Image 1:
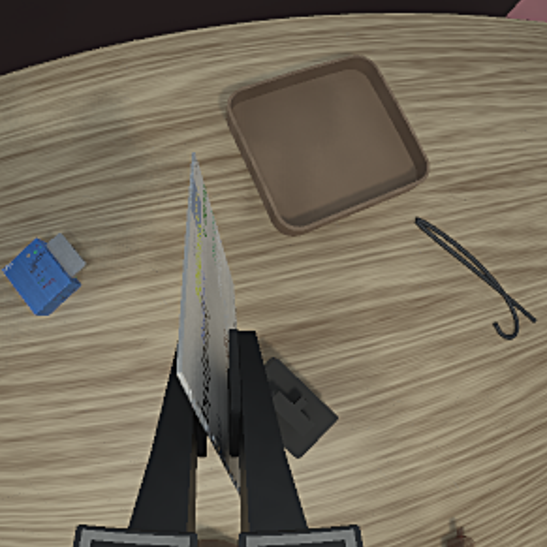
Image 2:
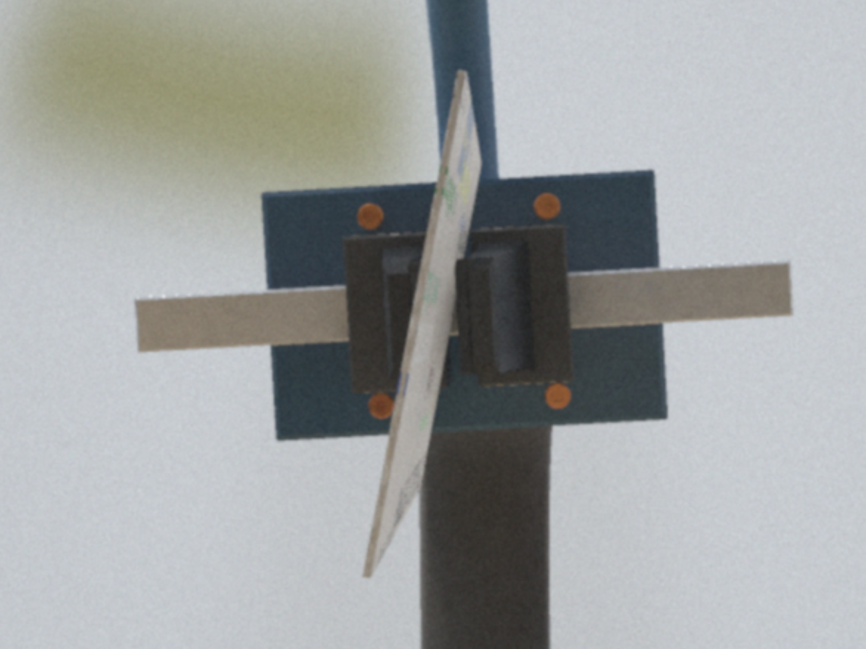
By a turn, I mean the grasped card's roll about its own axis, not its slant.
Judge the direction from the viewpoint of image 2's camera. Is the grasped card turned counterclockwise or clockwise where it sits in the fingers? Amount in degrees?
14 degrees clockwise

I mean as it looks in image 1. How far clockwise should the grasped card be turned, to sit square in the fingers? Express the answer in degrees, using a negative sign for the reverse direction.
14

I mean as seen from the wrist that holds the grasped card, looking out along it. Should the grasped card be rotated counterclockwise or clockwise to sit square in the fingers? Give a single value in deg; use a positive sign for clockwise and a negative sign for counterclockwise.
14

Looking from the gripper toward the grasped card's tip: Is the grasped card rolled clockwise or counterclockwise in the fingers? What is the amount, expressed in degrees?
14 degrees counterclockwise
